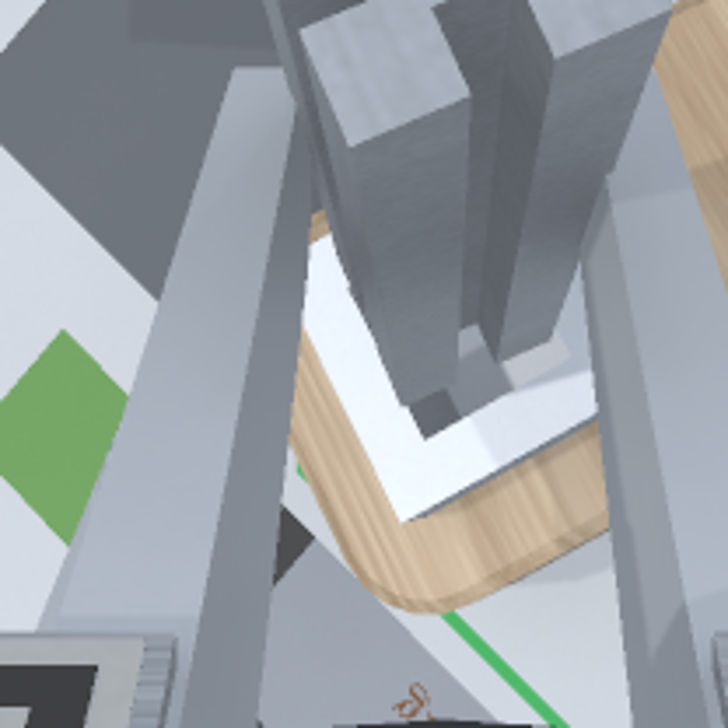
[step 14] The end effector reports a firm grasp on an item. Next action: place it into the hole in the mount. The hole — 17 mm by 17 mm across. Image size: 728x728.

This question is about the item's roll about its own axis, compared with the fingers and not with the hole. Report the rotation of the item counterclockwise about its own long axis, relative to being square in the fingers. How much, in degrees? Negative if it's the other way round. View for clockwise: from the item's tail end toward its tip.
24

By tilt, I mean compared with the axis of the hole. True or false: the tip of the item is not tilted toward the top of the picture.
True

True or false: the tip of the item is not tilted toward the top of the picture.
True

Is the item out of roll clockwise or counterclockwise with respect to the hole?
Clockwise

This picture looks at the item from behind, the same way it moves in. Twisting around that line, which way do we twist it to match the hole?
Counterclockwise.

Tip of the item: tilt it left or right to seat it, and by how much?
Right by 14°

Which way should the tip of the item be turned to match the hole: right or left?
Right

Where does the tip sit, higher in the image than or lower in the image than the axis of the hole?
Higher

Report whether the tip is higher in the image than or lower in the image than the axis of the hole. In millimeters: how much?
Higher, 1.8 mm
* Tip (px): (443, 298)
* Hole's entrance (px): (457, 322)
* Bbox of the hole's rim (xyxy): [347, 205, 571, 440]
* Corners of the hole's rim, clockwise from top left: (347, 288), (490, 205), (571, 357), (424, 440)
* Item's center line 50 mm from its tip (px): (442, 189)
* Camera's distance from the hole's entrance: 20.6 cm

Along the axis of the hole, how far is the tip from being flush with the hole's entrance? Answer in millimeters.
Unclear when looking along the axis: probably 0 to 20 mm. A side view would help.
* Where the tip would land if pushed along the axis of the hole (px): (478, 304)
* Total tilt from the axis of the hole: 15°
